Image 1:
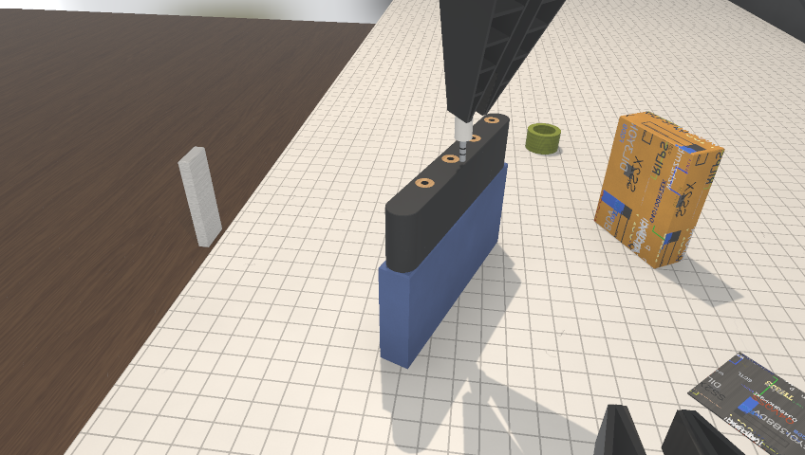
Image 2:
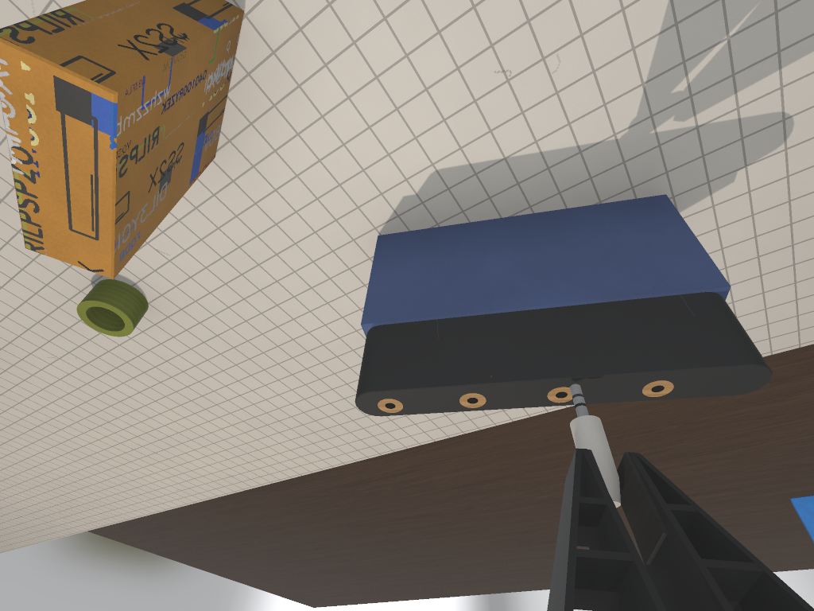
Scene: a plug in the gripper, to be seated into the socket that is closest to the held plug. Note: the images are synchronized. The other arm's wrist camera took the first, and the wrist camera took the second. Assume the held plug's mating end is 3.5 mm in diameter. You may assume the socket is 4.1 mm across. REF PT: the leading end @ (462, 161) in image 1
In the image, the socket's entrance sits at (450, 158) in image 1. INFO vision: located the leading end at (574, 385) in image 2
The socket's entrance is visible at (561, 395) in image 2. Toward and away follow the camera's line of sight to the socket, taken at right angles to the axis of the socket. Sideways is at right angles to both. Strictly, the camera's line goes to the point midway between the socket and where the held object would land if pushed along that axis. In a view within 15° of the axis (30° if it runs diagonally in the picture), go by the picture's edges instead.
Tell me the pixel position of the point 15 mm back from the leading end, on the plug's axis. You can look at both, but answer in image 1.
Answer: (463, 136)
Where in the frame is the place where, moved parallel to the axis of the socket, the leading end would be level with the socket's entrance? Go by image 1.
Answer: (462, 164)
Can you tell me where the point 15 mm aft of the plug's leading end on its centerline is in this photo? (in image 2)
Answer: (586, 425)
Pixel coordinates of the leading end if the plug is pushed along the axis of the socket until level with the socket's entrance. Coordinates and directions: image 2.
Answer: (573, 380)
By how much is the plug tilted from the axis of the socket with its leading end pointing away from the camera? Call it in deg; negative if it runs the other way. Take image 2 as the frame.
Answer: -2
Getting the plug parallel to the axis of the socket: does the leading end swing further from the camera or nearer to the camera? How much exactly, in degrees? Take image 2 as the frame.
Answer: 2° further
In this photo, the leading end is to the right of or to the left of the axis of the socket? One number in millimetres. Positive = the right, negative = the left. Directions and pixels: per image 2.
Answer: 5.0
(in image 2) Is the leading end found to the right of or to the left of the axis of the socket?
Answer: Right
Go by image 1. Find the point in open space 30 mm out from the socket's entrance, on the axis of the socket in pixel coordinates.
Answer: (453, 108)
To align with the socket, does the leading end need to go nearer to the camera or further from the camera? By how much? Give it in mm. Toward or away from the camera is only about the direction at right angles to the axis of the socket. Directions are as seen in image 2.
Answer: 8.0 mm further
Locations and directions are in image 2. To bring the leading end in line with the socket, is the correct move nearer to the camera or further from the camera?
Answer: Further
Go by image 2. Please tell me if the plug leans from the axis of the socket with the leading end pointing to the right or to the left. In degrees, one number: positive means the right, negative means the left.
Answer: -2
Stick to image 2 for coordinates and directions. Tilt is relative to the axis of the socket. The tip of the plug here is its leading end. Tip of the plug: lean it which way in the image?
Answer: Right
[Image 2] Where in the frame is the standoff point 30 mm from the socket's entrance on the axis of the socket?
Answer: (579, 476)
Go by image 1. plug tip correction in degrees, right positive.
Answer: -2
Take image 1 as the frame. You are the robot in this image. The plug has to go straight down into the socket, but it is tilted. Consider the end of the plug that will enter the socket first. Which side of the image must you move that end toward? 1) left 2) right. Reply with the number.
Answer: 1
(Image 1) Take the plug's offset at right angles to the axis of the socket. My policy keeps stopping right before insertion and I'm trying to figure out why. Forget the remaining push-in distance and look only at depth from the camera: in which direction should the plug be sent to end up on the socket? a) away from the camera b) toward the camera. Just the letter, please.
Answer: a
